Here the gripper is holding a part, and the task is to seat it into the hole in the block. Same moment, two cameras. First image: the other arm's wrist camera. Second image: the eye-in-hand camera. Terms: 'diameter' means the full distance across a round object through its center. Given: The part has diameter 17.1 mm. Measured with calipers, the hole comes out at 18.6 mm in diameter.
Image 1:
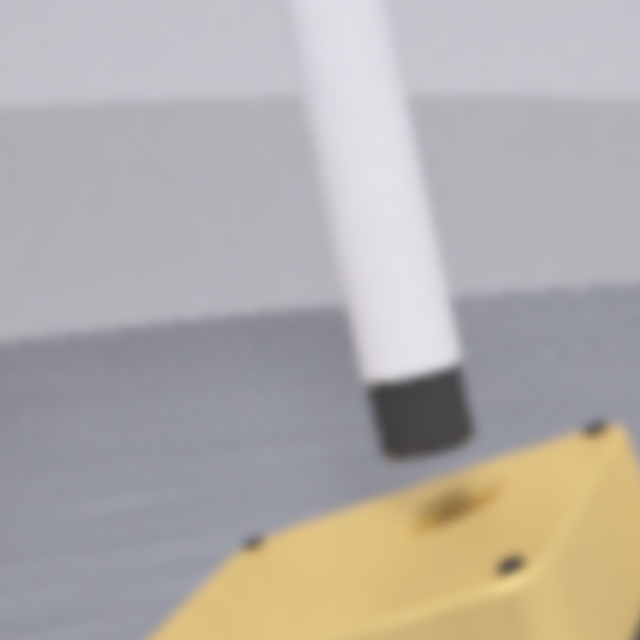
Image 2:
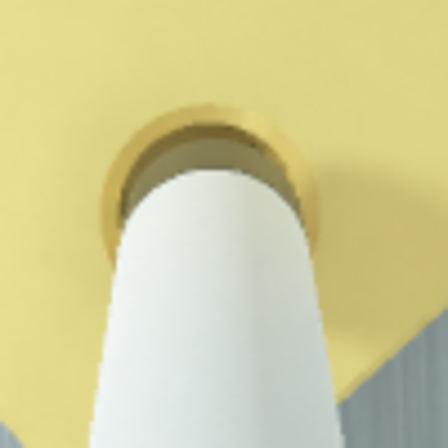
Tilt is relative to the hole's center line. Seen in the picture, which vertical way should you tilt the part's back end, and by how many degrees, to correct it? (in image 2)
Up, 11°

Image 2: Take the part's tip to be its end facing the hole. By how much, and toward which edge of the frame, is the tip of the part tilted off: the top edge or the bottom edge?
11° toward the top edge

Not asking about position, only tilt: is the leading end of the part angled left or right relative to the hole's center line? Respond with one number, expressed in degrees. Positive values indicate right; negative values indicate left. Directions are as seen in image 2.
+3
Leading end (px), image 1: (429, 449)
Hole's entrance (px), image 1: (451, 506)
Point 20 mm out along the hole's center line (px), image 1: (405, 403)
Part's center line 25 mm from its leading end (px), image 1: (399, 310)
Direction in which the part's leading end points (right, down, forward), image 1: [0.20, 0.93, 0.31]
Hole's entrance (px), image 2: (210, 214)
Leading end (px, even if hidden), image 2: (213, 223)
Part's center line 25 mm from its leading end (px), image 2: (214, 294)
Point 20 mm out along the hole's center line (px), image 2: (221, 223)
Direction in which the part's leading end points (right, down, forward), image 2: [0.05, -0.22, 0.97]
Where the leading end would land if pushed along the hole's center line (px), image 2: (207, 218)
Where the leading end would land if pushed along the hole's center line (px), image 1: (454, 504)

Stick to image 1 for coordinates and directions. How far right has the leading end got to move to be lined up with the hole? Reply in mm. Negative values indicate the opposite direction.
-1
